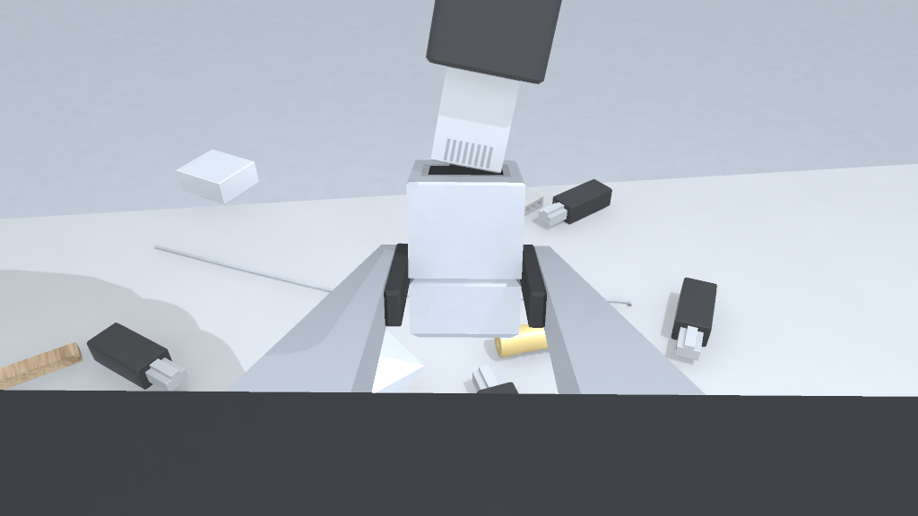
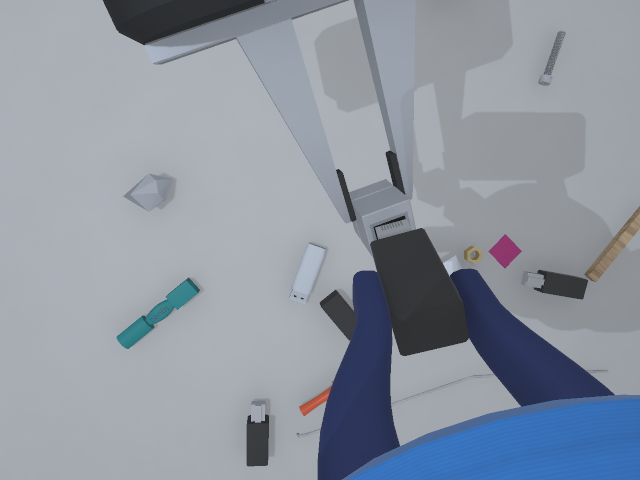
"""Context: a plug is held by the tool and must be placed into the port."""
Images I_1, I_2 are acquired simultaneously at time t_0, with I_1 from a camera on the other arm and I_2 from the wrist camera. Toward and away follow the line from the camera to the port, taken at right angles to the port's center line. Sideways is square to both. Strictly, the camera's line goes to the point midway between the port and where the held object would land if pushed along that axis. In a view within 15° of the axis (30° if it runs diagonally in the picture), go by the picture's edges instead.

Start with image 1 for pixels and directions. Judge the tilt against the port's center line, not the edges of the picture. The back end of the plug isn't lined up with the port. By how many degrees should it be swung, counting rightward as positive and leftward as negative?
-10°
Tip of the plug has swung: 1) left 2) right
1
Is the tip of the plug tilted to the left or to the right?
The tip is tilted to the left.
